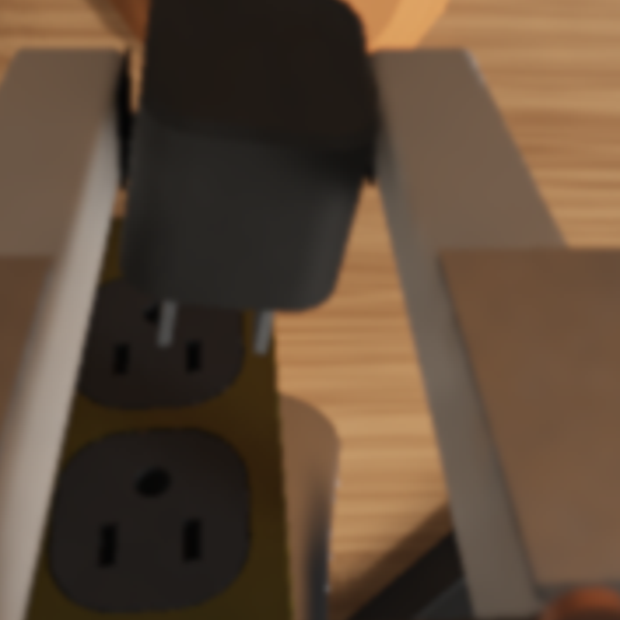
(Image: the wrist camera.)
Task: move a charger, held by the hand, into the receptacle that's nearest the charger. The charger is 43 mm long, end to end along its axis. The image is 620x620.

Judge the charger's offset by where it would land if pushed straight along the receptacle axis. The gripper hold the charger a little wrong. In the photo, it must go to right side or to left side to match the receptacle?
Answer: Left side
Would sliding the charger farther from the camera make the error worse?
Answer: Yes
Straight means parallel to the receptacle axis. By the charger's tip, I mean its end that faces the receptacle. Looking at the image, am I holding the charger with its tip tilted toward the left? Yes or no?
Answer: Yes
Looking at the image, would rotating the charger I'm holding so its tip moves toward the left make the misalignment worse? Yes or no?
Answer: Yes
